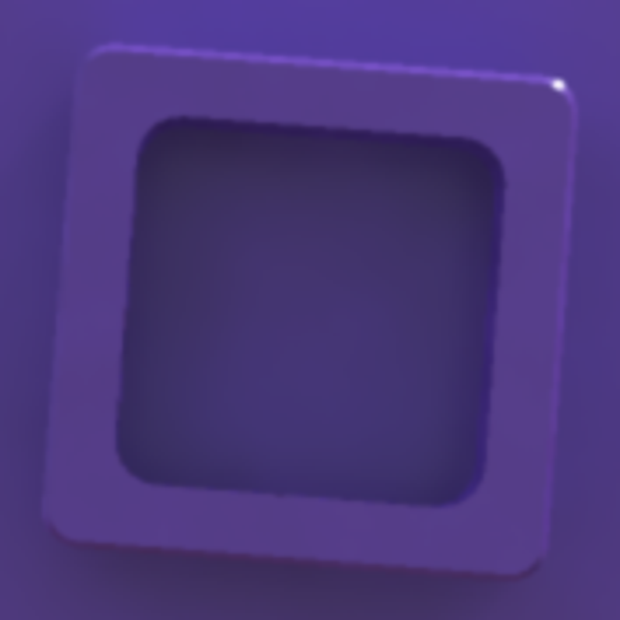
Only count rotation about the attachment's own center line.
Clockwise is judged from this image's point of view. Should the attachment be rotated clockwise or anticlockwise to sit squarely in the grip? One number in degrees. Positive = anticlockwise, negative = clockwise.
13
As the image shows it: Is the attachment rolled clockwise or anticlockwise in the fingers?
clockwise
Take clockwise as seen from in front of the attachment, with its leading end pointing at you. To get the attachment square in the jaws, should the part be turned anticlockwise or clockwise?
anticlockwise
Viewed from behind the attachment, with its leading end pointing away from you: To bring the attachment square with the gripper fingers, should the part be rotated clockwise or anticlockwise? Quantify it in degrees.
clockwise, 13°
